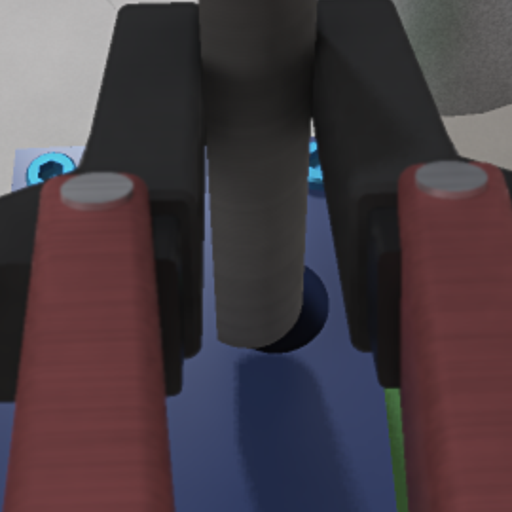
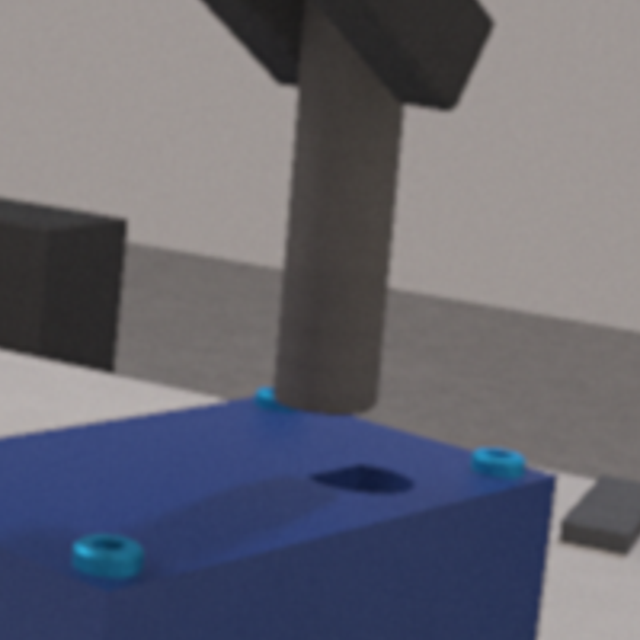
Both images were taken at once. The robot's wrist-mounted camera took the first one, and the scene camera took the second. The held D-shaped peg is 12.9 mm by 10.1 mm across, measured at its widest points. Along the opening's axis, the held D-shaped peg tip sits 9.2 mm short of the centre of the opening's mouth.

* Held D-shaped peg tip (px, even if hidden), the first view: (247, 298)
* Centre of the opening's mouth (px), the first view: (275, 304)
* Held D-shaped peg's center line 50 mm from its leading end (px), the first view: (243, 41)
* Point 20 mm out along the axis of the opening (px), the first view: (273, 214)
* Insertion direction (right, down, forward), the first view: [0.02, 0.70, 0.72]
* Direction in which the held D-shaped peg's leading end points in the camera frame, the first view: [0.00, 0.66, 0.75]
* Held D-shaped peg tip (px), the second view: (323, 400)
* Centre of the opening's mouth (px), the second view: (359, 478)
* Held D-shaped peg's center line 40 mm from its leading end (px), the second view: (352, 68)
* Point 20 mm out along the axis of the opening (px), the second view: (377, 315)
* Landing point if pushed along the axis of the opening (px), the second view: (315, 475)
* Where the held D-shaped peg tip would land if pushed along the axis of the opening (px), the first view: (250, 337)
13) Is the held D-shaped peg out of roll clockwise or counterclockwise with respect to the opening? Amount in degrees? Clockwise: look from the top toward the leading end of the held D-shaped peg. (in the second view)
0 deg
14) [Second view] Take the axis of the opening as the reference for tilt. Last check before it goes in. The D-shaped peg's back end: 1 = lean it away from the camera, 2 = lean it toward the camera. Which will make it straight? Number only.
1
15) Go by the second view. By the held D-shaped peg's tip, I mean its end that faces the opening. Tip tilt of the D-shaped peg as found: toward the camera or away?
As found, the tip is tilted 3° away from the camera.
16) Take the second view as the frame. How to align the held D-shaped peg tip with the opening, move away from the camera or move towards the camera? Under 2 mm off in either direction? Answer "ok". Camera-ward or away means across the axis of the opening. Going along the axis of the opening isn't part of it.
ok
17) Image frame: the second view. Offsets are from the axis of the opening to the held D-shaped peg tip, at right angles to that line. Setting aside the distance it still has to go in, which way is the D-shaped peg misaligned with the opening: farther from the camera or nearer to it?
Nearer
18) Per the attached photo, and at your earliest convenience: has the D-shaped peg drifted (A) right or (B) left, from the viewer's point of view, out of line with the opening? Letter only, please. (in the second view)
B
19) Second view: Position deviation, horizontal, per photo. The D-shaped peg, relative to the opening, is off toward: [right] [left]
Left
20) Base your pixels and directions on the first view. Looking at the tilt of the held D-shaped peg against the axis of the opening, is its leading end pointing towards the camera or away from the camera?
Away
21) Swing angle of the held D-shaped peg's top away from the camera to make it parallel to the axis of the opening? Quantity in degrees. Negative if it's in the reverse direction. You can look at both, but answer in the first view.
+3
